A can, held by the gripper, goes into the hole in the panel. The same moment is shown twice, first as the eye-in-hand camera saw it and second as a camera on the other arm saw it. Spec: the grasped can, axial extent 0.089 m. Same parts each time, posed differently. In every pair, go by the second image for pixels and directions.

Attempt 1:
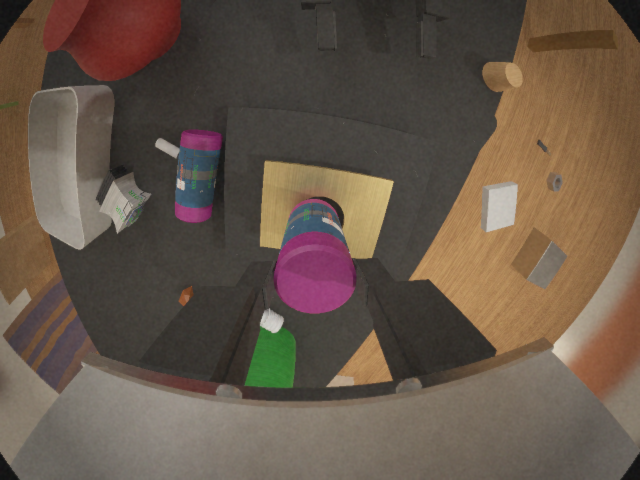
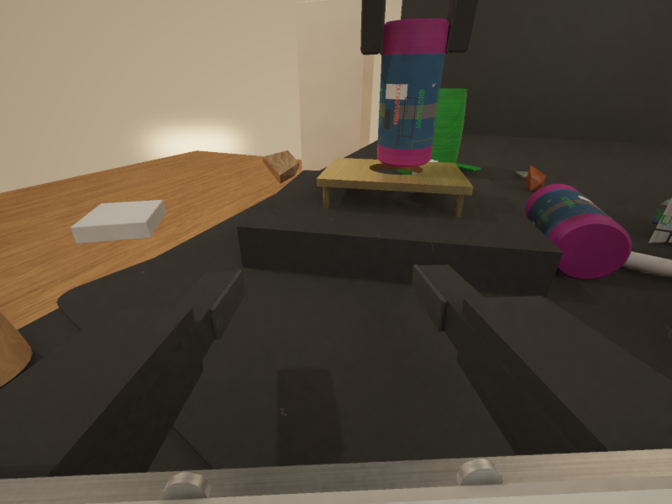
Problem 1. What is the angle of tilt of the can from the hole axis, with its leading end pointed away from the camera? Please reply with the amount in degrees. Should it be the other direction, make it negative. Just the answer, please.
5
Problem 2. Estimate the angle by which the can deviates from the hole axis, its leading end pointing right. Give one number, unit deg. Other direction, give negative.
1

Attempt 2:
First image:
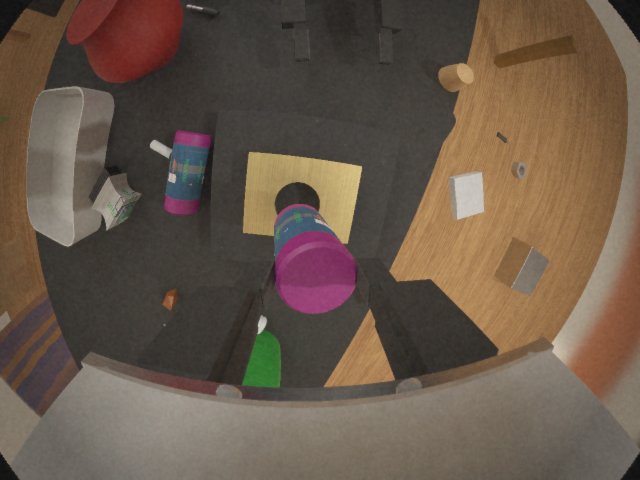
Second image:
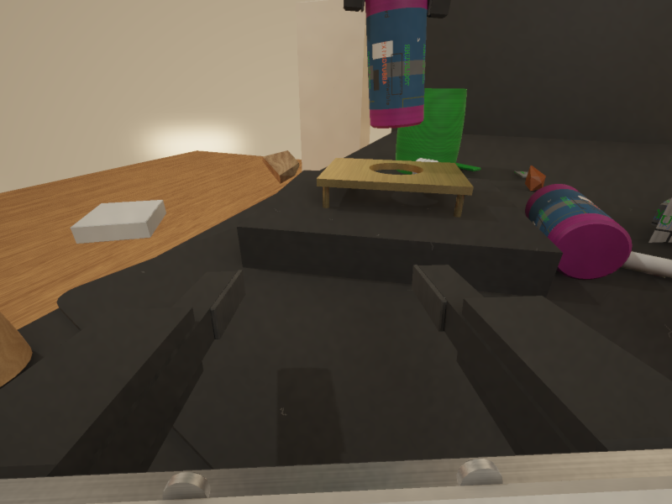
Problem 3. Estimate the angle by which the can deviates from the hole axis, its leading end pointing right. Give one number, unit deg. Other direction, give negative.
6

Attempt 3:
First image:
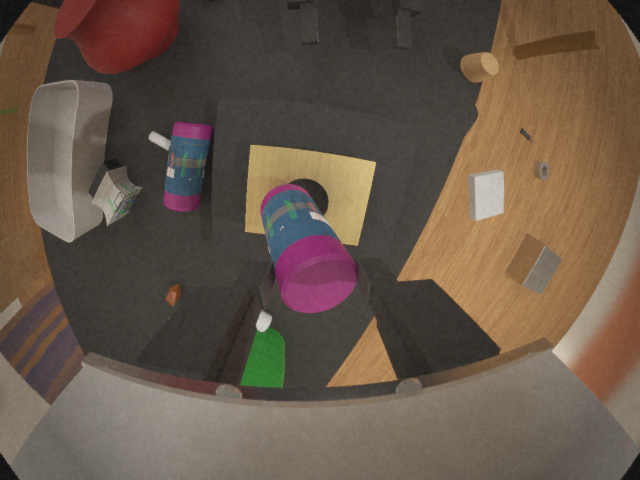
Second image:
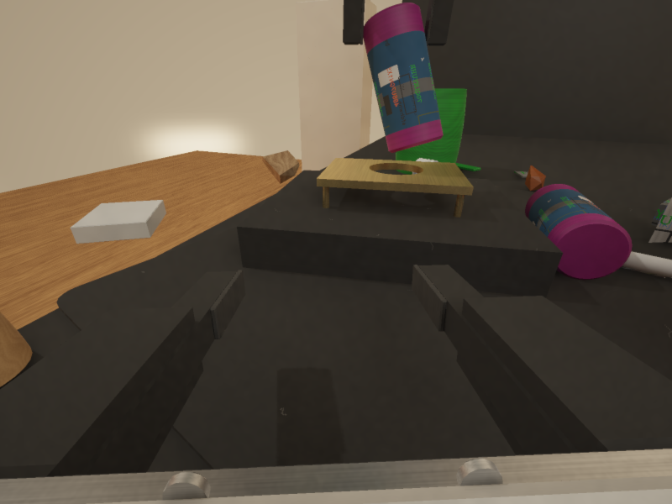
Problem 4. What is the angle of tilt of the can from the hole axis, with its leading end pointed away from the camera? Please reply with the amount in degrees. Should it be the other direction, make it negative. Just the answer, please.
-9
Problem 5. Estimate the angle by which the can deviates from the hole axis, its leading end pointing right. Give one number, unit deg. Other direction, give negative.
18

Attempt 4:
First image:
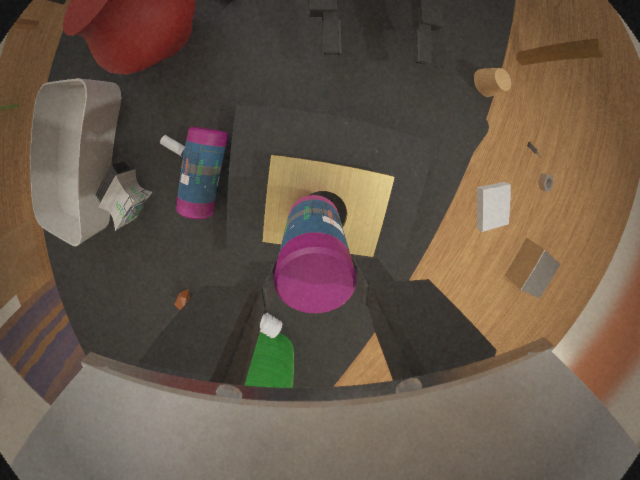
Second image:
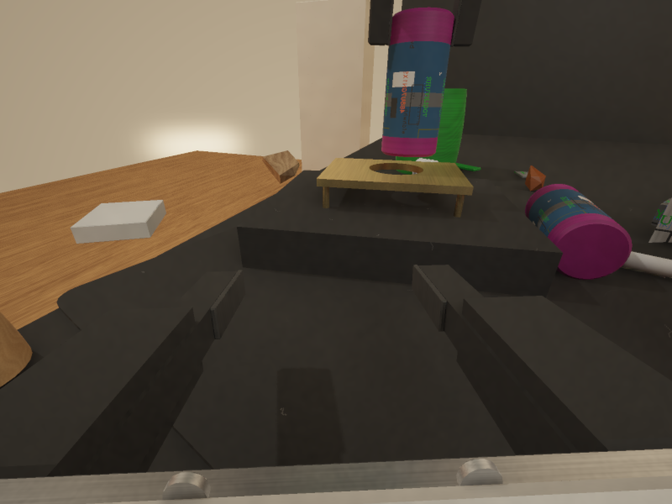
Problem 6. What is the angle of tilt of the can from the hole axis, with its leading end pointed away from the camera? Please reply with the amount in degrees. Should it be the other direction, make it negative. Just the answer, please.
-3
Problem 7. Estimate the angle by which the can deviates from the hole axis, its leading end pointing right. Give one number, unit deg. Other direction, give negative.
0
